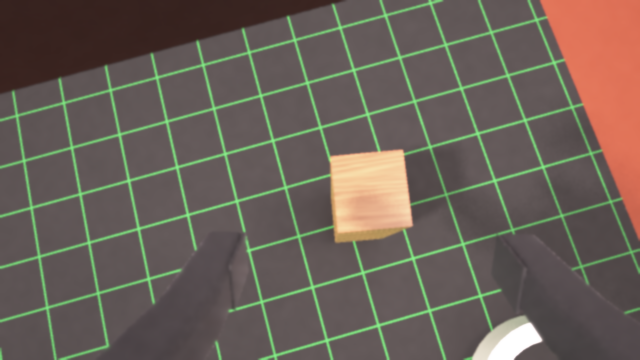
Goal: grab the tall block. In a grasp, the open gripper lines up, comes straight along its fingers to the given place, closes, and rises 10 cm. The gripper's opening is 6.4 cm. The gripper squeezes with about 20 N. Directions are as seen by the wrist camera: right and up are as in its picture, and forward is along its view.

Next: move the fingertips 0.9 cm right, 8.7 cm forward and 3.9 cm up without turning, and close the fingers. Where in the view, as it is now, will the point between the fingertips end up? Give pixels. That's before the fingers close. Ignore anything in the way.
[367, 136]

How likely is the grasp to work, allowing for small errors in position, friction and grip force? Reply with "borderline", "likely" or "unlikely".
unlikely

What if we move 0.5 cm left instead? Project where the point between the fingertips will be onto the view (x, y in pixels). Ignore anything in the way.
[351, 253]

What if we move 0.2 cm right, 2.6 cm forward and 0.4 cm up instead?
[367, 226]

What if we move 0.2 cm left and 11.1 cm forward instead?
[340, 217]

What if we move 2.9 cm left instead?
[258, 253]

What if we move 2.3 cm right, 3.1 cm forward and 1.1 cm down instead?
[428, 270]

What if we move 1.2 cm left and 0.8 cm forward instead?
[323, 248]

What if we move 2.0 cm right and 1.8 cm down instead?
[444, 320]

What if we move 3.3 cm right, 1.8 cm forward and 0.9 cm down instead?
[473, 272]
